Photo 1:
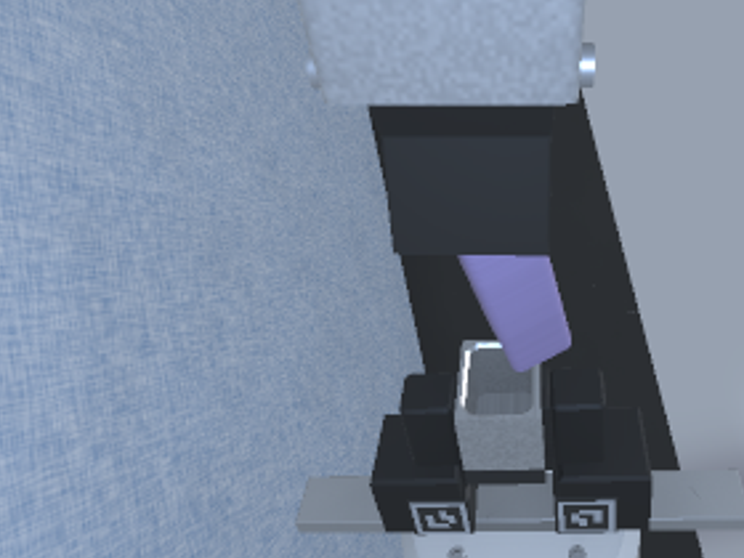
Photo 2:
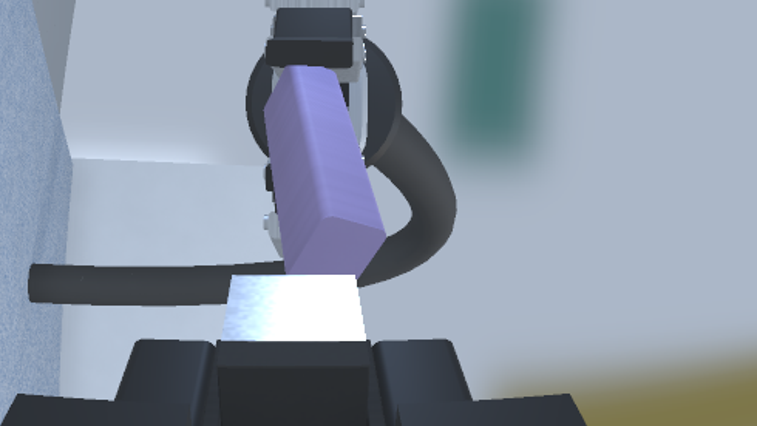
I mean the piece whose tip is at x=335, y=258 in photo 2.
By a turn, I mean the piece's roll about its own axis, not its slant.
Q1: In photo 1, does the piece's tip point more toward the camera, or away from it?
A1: Away
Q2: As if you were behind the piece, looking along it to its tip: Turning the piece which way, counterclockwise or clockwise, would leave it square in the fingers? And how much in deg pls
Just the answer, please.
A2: 21 degrees clockwise
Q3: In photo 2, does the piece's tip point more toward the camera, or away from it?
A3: Toward
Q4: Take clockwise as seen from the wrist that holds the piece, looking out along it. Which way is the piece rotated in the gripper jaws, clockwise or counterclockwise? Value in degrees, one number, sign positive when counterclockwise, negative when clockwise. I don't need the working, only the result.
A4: 21
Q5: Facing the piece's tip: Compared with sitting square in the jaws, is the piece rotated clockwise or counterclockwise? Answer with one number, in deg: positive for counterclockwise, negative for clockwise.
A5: -21
